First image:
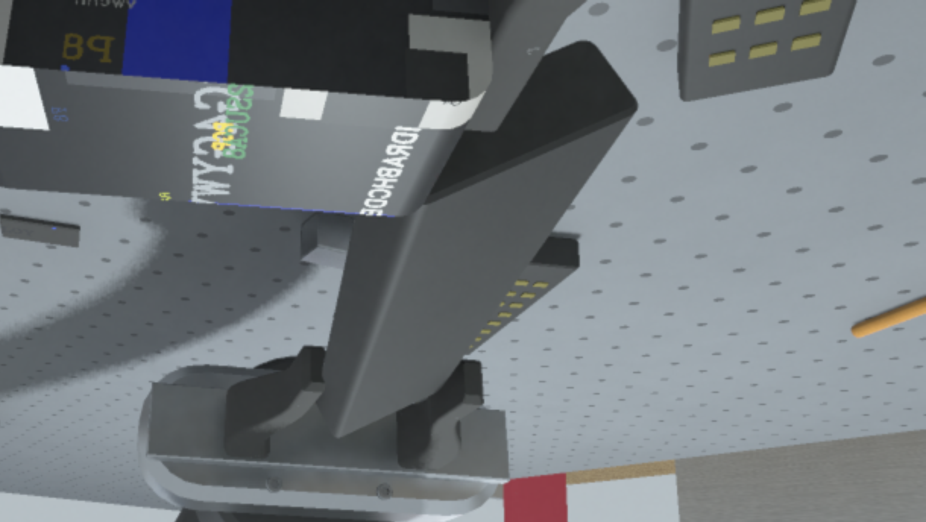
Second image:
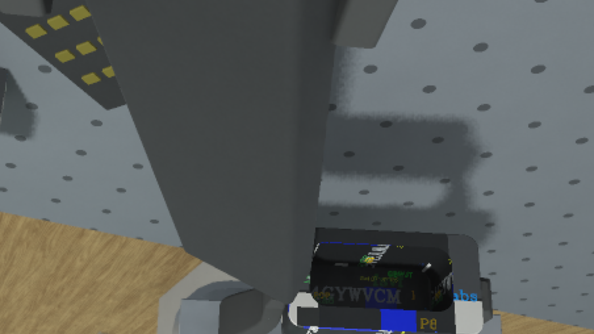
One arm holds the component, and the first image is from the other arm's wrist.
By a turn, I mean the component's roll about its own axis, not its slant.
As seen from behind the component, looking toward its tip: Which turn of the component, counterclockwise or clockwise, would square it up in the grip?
Counterclockwise
